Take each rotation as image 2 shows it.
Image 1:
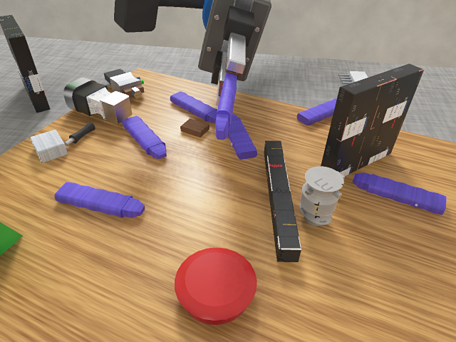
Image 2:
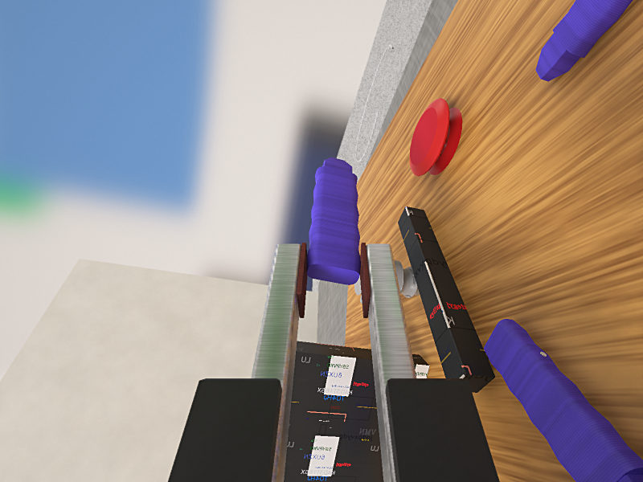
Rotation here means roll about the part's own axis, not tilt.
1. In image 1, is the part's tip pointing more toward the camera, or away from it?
toward

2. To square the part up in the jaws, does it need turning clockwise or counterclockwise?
counterclockwise
